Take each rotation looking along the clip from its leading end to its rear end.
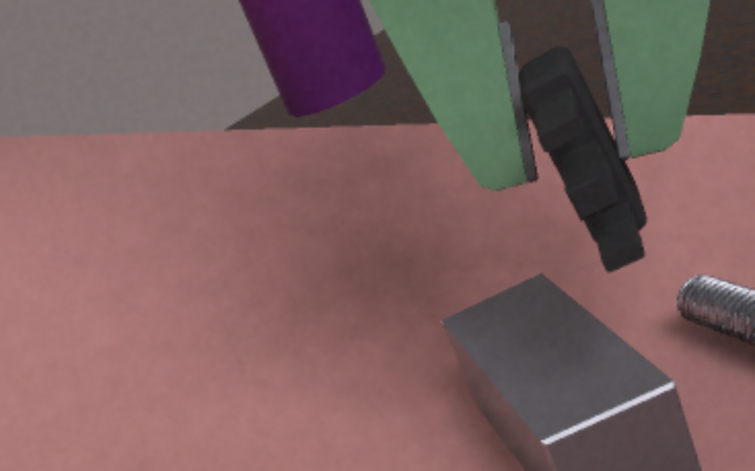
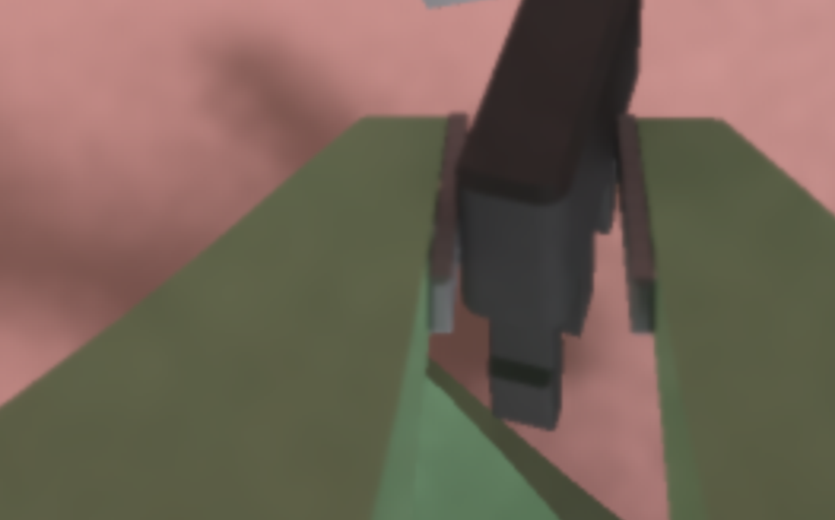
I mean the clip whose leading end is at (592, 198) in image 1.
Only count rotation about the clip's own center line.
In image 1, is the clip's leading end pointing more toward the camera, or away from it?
toward

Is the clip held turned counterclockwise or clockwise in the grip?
counterclockwise
